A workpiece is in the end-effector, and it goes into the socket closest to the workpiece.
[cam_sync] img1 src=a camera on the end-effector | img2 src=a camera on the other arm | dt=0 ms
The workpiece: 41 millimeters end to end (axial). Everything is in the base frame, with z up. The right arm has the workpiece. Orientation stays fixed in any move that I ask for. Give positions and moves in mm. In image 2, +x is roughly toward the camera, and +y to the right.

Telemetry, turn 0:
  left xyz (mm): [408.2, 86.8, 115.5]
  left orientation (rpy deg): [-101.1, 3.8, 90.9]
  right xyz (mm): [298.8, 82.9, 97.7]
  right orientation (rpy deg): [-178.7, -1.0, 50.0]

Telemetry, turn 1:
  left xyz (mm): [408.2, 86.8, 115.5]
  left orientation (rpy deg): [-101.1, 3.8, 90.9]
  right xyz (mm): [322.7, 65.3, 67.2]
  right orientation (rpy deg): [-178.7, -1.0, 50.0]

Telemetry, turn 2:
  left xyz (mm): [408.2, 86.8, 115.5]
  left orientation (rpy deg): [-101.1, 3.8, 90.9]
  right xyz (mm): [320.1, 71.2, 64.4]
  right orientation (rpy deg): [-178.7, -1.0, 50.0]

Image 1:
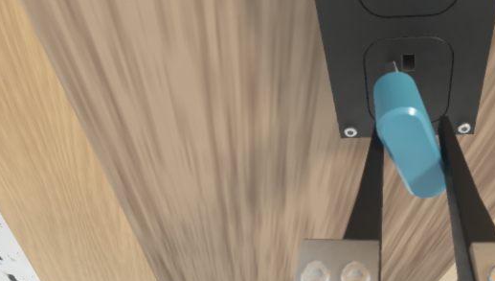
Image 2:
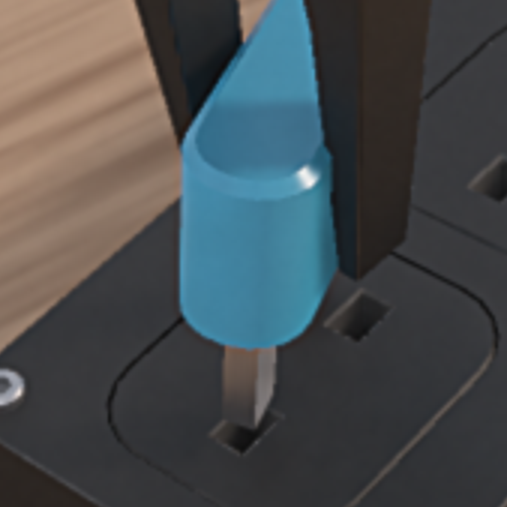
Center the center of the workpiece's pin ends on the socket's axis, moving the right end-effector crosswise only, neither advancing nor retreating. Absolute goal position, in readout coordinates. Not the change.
[321.4, 74.0, 64.4]
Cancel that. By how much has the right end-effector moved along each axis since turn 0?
[21.3, -11.7, -33.3]
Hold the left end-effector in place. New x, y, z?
[408.2, 86.8, 115.5]
